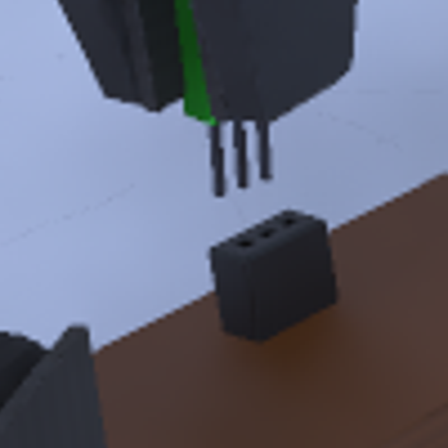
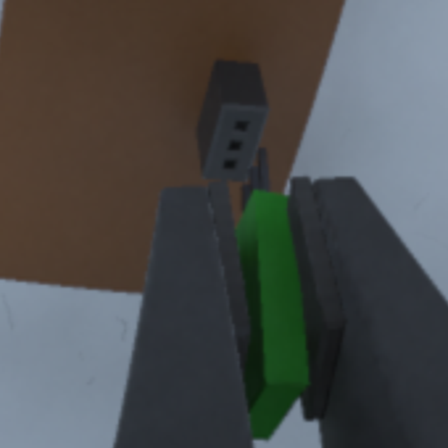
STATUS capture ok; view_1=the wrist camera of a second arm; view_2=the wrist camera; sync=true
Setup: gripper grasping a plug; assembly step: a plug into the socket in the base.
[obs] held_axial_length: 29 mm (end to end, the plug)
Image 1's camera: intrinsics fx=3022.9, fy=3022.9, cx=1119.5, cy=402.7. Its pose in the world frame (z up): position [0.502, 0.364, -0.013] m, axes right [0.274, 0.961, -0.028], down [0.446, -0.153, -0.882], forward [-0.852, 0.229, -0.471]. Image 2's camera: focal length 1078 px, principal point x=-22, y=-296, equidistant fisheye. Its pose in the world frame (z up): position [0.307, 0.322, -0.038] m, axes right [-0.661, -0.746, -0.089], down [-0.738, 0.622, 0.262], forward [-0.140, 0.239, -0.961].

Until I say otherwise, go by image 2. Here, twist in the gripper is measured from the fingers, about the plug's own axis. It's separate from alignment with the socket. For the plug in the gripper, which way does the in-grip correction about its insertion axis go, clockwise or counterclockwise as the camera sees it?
counterclockwise

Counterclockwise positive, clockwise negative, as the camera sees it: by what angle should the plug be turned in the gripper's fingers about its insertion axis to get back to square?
13.7°

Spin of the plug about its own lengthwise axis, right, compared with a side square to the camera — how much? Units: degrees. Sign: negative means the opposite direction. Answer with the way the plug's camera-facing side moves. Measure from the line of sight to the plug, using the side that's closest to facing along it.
21.5

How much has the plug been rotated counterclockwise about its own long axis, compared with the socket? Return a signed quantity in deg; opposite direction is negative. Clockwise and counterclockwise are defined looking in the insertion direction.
-4.1

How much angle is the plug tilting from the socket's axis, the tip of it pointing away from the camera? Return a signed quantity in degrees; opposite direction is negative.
-2.8

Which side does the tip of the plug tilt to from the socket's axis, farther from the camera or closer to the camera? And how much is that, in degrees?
Closer, 2.8 deg

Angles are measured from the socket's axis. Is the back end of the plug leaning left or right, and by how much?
Left, 4.5°

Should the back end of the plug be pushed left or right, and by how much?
Right, 4.5°

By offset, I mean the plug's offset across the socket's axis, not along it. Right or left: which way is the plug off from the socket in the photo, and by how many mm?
Right, 1.3 mm

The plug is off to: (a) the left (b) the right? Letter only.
b

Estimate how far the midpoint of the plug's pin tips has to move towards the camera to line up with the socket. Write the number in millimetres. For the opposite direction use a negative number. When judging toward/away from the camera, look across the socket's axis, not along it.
-0.4

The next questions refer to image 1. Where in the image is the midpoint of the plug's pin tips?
x=243, y=187

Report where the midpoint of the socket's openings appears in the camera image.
x=266, y=232

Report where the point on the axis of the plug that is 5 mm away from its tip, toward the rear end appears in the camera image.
x=239, y=134

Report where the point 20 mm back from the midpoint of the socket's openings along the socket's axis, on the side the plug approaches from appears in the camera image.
x=229, y=22

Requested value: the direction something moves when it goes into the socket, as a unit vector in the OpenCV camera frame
[0.03, 0.88, 0.47]

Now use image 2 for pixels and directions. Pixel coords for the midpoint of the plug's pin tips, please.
x=253, y=168

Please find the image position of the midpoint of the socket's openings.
x=235, y=146

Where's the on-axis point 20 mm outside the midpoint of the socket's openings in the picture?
x=260, y=284

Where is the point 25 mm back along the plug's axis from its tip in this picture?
x=266, y=372

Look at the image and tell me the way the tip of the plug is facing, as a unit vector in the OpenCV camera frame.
[0.15, -0.32, 0.93]

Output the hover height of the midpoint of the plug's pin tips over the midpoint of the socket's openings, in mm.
4.5 mm

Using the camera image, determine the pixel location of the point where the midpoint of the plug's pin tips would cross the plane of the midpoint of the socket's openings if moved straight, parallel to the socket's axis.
x=247, y=141

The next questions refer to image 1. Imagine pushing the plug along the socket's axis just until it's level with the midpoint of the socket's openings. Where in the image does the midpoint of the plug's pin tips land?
x=251, y=233

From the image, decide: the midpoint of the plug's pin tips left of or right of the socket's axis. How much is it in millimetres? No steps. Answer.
Left, 1.3 mm

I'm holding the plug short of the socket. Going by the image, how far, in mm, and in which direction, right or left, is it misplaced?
1.3 mm, left
